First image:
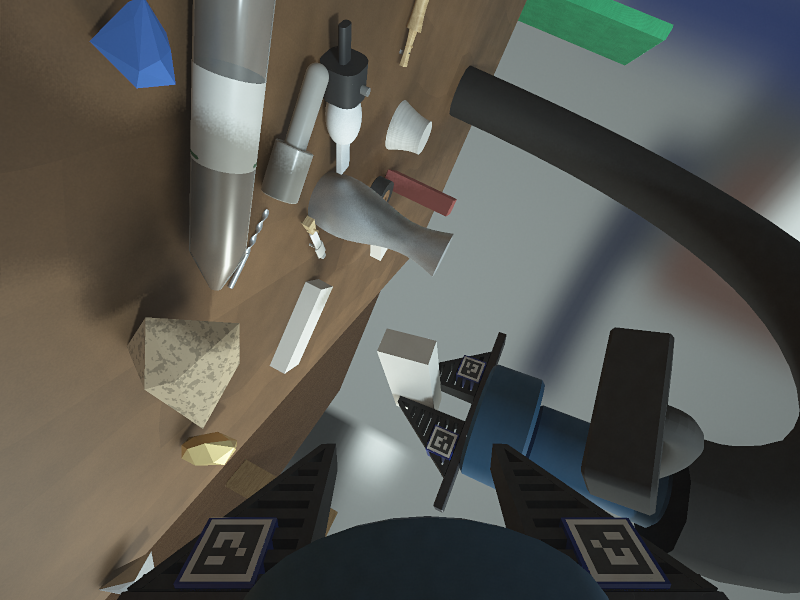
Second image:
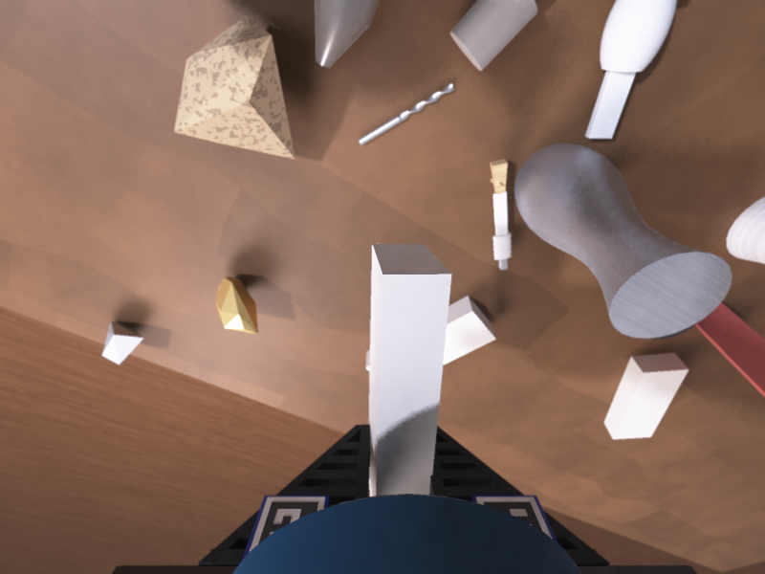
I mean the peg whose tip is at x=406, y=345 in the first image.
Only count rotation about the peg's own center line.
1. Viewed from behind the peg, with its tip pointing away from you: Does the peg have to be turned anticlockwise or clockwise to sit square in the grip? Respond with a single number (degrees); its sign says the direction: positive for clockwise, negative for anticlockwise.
-5.9
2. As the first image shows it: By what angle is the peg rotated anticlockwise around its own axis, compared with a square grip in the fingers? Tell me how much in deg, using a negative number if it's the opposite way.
5.9
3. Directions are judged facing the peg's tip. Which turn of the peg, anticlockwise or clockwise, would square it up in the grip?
Clockwise
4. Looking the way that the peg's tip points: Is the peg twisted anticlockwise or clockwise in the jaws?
Clockwise
